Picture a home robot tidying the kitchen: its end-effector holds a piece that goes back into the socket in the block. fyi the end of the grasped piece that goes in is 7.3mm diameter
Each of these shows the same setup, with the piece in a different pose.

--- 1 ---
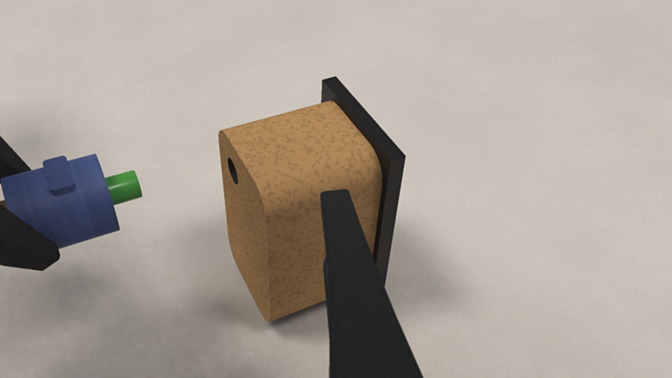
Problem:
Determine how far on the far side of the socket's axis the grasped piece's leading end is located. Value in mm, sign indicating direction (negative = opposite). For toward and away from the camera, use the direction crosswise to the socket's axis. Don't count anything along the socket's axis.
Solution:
-2

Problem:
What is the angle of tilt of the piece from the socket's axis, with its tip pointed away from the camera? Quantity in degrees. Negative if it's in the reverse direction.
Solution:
0

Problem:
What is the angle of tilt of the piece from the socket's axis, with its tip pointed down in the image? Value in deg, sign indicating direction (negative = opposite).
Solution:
0

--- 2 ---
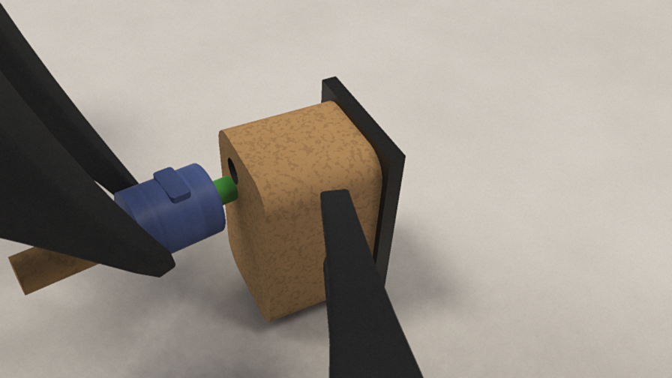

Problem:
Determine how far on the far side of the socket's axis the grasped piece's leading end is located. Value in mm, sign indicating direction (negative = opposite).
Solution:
+4

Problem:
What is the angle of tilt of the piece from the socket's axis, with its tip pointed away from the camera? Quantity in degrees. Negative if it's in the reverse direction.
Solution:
+8

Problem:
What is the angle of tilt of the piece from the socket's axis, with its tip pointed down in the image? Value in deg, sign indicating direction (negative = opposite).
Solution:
-5

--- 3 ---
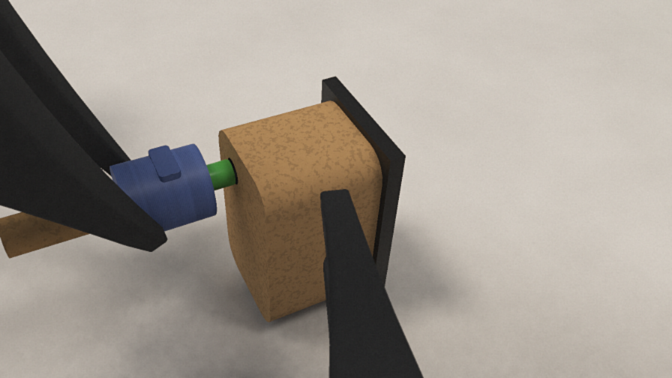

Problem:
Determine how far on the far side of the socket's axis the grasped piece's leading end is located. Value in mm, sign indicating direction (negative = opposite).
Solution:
0

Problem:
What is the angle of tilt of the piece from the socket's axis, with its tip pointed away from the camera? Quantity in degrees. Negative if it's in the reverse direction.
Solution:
0

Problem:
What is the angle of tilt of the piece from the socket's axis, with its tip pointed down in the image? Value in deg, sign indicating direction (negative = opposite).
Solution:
0

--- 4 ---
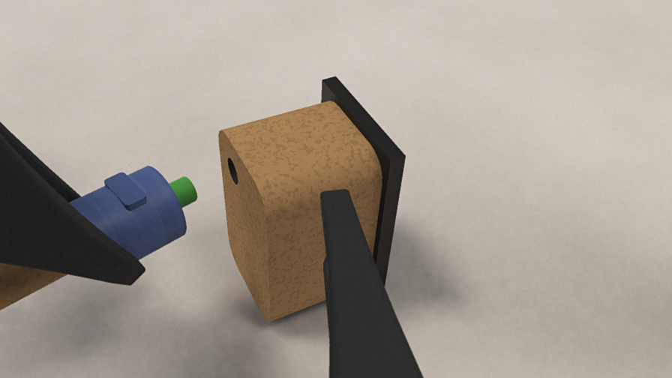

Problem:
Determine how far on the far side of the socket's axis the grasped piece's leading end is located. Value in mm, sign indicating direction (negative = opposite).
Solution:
-2

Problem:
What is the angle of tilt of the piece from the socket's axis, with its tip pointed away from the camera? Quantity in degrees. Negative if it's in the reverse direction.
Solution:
+12

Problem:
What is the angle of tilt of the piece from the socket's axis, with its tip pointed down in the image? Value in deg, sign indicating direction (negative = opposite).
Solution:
-10

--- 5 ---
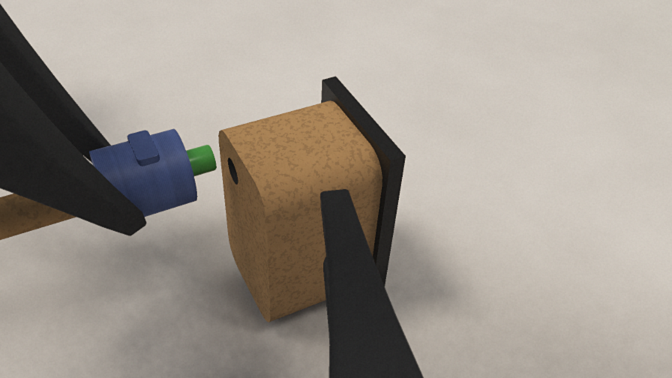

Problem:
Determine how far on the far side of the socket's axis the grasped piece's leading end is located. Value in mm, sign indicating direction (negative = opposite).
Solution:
+1

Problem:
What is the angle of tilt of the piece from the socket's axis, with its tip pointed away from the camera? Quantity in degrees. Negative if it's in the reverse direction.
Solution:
0

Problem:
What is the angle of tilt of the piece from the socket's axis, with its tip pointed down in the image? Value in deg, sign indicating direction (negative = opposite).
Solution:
0

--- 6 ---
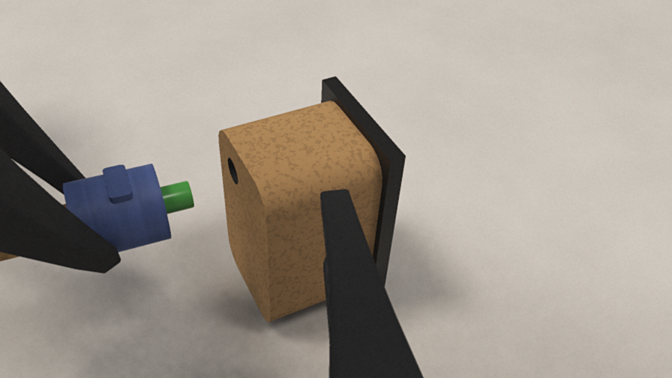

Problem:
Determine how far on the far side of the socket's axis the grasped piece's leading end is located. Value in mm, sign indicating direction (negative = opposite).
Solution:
-1

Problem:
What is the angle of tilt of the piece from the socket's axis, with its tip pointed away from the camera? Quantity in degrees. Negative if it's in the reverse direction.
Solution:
-3

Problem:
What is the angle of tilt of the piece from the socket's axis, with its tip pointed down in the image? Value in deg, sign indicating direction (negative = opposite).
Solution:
+3
